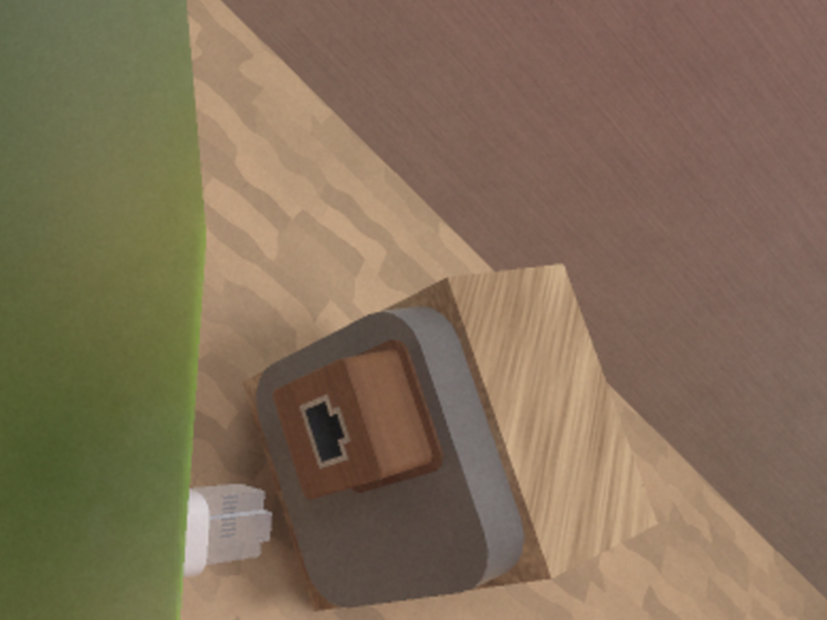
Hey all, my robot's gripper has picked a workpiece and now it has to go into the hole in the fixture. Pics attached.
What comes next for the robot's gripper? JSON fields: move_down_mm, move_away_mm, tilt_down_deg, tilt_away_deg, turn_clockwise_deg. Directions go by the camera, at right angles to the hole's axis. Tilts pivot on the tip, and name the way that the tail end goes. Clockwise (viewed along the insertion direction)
{"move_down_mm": -12.3, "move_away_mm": 11.3, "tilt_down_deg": 8, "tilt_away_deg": 3, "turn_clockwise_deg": -23}
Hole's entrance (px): (323, 432)
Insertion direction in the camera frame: [0.77, -0.16, 0.61]
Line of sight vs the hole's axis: 46.5°
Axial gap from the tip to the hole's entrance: 33.7 mm
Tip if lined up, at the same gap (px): (197, 464)
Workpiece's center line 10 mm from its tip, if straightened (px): (206, 533)
